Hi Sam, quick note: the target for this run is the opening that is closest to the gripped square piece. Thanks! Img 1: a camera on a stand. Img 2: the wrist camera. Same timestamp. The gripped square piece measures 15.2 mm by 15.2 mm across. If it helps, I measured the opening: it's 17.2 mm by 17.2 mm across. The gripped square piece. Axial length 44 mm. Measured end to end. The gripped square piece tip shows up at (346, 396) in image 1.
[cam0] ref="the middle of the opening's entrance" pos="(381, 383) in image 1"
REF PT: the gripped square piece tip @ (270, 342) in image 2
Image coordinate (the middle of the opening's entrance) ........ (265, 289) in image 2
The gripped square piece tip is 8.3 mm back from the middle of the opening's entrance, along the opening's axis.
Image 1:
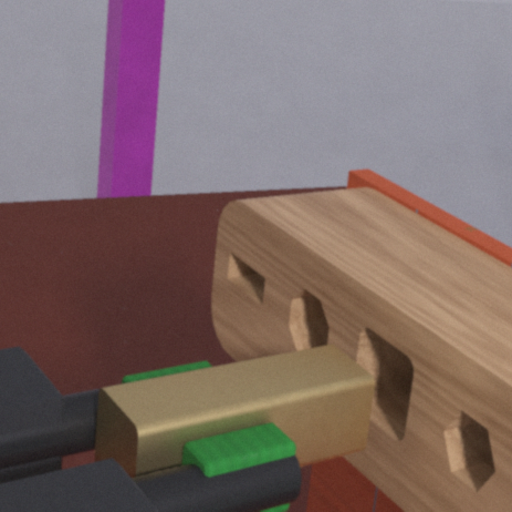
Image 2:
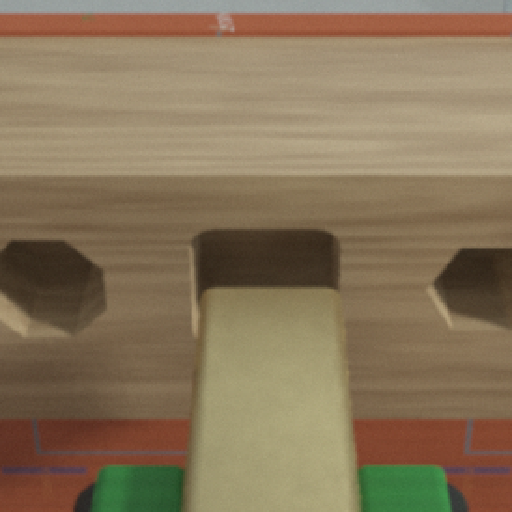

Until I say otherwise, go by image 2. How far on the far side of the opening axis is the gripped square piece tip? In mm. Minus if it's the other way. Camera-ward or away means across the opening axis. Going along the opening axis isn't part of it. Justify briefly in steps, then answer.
Image 2: tip at (270, 342), opening at (265, 289)
Image 1: tip at (346, 396), opening at (381, 383)
Let g be the gap along the axis, d the offset away from image 2's camera, and s the offset to the right in image 2
s ≈ 0.7 mm
In image 2 it looks 5.7 mm out along the axis: 0.63 g + 0.78 d = 5.7
In image 1 it looks 1.0 mm across the axis (down is positive): 0.83 d + 0.56 s = 1.0
Solving: g = 8.1 mm, d = 0.7 mm
Answer: 0.7

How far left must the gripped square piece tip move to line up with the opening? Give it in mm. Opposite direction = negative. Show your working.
Tip at (270, 342), opening at (265, 289)
Gap along the axis ≈ 8.3 mm
Pushed straight in, it lands at (270, 294)
Its miss has a component of 5.6 px right
Scale that way ≈ 8.6 px/mm
Offset = 5.6 / 8.6 = 0.7 mm
Answer: 0.7

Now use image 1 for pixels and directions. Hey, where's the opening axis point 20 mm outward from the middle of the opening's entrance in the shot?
(289, 404)

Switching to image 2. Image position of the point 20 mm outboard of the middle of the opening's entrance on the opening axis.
(264, 417)

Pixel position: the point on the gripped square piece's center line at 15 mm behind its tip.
(270, 447)

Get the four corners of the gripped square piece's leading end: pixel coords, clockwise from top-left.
(199, 287), (342, 287), (338, 394), (203, 394)

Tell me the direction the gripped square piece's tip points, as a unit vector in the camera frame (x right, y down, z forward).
[0.00, -0.45, 0.89]

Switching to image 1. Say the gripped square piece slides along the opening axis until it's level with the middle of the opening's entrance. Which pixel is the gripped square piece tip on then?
(383, 388)
